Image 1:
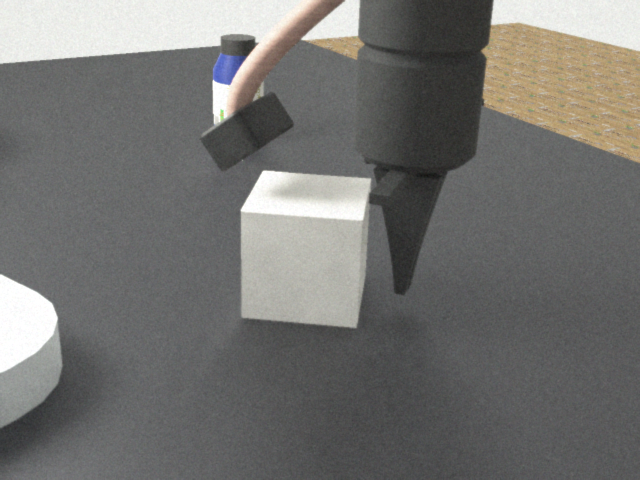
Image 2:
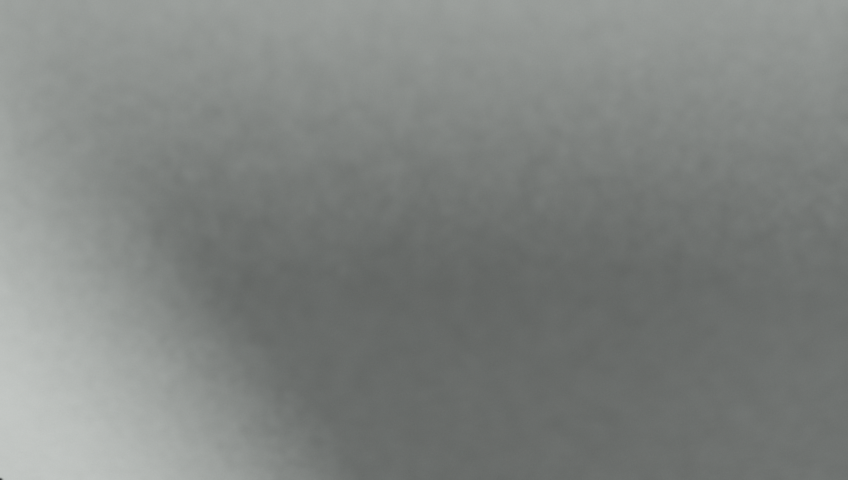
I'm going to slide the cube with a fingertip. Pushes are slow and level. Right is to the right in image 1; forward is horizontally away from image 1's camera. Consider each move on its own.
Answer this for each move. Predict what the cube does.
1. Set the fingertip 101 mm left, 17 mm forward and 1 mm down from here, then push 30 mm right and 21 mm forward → It slides, and turns clockwise by about 30° (seen from above).
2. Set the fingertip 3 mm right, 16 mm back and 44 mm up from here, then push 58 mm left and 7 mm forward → It slides, and turns clockwise by about 30° (seen from above).
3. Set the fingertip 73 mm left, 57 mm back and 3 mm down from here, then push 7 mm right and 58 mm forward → It slides, and turns clockwise by about 15° (seen from above).
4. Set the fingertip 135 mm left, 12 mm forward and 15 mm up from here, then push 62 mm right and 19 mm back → It slides, and turns counterclockwise by about 15° (seen from above).
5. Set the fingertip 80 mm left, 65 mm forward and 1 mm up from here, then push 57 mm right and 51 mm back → It slides, and turns clockwise by about 20° (seen from above).
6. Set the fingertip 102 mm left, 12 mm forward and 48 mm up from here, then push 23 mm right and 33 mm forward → It slides, and turns clockwise by about 10° (seen from above).
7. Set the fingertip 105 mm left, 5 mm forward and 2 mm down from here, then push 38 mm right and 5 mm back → It slides, and turns counterclockwise by about 5° (seen from above).
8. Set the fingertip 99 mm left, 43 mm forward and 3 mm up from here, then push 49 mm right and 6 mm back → It slides, and turns clockwise by about 40° (seen from above).
